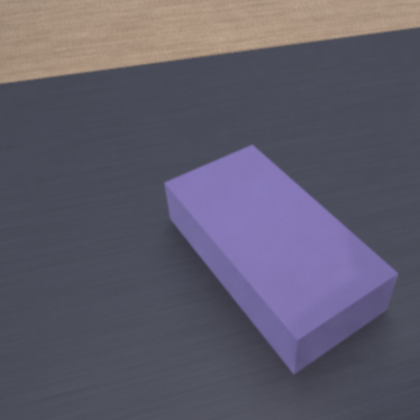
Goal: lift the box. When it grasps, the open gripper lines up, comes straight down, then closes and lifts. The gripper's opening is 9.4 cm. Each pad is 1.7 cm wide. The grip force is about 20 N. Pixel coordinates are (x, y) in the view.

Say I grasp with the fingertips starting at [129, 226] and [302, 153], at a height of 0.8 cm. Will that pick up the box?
Yes.
